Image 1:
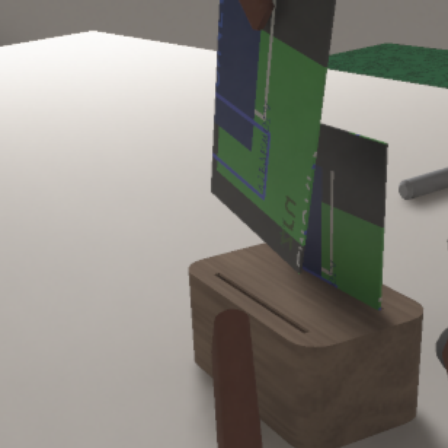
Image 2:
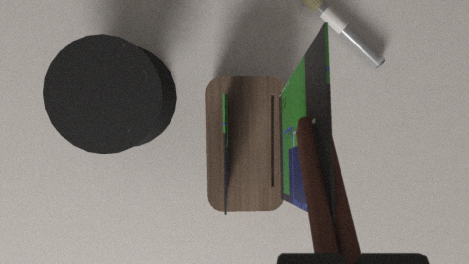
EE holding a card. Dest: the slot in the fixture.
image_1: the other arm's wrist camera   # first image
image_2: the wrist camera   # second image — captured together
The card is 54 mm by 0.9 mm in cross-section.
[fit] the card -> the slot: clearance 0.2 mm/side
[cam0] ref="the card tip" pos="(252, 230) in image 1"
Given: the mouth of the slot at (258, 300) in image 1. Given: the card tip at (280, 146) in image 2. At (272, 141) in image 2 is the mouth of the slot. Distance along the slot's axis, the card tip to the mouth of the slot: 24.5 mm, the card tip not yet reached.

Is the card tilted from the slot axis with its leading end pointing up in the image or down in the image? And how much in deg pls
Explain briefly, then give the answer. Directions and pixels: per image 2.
Leading end at (280, 146)
50 mm back along its center line: (301, 135)
If it were straight, that would be at (300, 163)
The difference has a component of 28.0 px up in the image
At about 2.67 px/mm, that's 28.0 / 2.67 = 10.5 mm
Its rear end leans asin(10.5 / 50) = 12° that way, so its leading end points down in the image
Final answer: 12° down
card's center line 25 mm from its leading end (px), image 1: (258, 156)
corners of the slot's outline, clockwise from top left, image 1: (217, 275), (220, 274), (306, 330), (302, 331)
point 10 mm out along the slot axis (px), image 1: (257, 272)
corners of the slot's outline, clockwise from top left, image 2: (271, 96), (273, 96), (273, 184), (271, 184)
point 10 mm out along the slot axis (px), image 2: (274, 143)
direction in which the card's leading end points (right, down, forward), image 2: [-0.01, 0.12, 0.99]
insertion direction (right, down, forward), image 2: [0.00, -0.09, 1.00]
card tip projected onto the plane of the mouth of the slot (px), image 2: (274, 140)
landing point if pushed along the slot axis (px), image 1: (255, 301)
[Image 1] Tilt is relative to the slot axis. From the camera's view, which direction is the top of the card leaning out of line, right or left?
Right
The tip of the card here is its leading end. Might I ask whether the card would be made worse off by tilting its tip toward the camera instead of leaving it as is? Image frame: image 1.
No
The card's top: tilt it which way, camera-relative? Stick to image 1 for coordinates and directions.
Away from the camera.
